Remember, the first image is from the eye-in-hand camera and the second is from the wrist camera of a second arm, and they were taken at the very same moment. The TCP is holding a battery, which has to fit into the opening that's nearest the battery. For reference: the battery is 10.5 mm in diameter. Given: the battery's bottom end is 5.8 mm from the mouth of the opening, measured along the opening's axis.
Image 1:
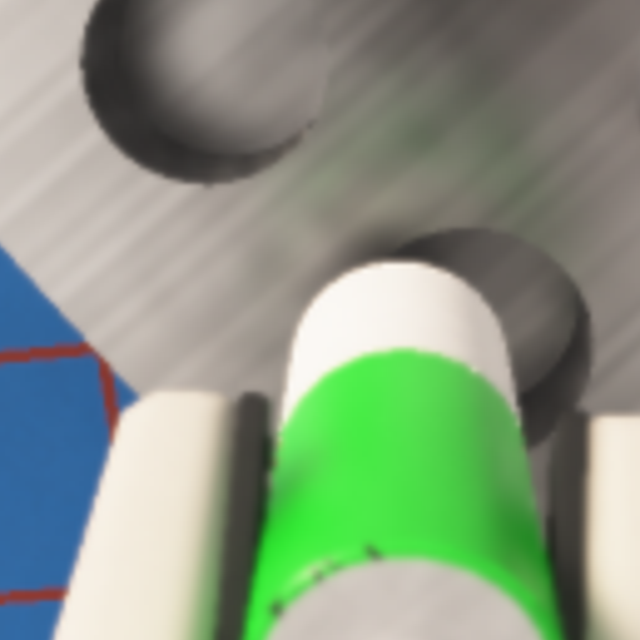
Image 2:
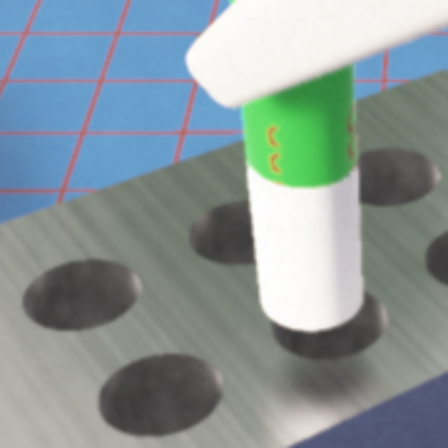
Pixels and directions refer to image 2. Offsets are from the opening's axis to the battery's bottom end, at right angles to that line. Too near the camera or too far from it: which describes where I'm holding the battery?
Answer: Too near the camera.
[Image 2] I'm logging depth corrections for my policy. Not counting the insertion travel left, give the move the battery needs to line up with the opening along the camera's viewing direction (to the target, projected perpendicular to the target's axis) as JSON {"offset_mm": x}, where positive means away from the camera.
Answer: {"offset_mm": 3.2}
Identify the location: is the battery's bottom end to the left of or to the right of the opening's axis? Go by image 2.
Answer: left
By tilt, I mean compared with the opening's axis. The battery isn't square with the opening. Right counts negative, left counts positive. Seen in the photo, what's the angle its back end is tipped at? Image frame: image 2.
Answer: -4°
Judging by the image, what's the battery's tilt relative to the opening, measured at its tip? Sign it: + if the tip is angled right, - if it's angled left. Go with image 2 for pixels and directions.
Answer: -4°
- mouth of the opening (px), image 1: [468, 347]
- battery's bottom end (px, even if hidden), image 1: [400, 361]
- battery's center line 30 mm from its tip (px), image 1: [402, 555]
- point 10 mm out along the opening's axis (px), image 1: [471, 384]
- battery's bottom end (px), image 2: [312, 300]
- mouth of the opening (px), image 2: [329, 321]
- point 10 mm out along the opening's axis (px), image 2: [318, 249]
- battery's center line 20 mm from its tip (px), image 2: [301, 137]
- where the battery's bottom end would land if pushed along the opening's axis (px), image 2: [319, 341]
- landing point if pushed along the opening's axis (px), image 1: [402, 341]
